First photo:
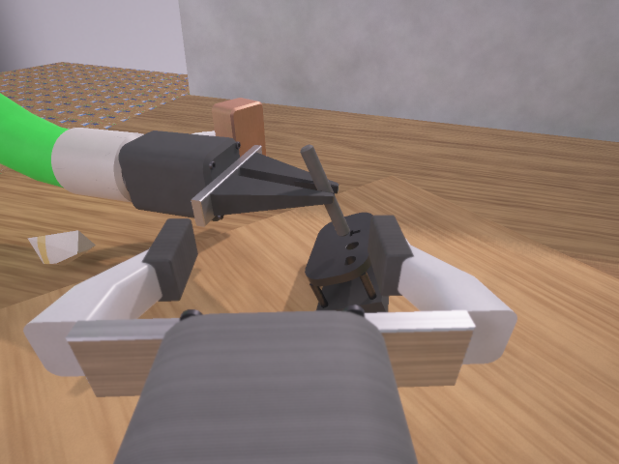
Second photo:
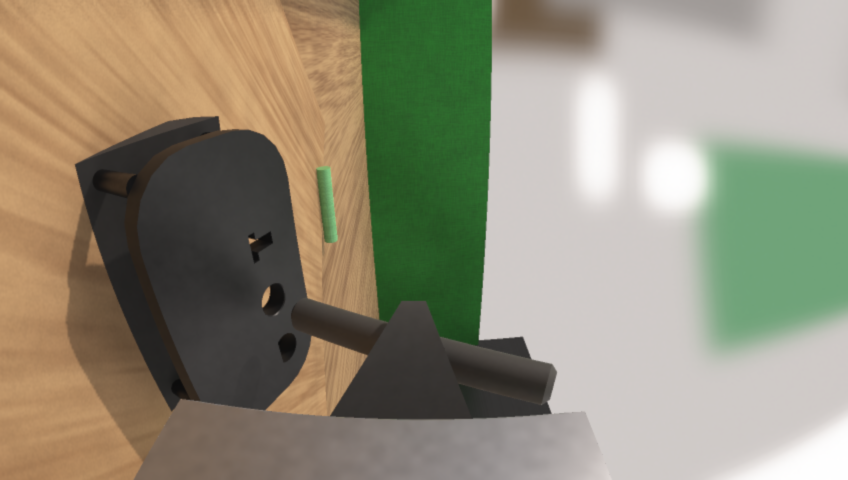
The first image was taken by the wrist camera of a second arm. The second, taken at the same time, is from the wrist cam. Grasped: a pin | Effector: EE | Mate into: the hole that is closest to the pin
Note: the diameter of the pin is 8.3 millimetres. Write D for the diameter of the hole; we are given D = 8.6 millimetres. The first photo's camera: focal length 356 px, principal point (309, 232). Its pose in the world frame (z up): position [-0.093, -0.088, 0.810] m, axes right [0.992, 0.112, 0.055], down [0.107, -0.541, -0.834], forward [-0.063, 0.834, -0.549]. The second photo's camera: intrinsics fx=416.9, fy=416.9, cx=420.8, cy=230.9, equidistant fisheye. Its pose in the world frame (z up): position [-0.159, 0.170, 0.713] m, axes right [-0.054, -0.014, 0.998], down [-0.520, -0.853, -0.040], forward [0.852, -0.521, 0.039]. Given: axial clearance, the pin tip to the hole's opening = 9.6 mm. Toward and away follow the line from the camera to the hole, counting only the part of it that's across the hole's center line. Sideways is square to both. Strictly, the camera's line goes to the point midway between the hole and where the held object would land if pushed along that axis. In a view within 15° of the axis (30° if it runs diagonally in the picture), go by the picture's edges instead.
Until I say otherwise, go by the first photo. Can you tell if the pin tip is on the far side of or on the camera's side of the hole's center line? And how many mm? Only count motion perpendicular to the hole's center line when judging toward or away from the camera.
0.6 mm to the far side

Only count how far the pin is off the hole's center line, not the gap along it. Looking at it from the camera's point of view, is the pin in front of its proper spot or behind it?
behind
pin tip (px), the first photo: (344, 234)
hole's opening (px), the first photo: (352, 245)
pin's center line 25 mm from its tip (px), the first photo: (329, 200)
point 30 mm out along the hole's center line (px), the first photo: (334, 206)
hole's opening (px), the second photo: (274, 299)
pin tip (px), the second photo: (298, 312)
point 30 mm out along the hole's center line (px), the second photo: (373, 332)
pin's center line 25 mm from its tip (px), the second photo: (388, 342)
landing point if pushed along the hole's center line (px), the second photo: (270, 302)
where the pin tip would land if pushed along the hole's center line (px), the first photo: (350, 246)
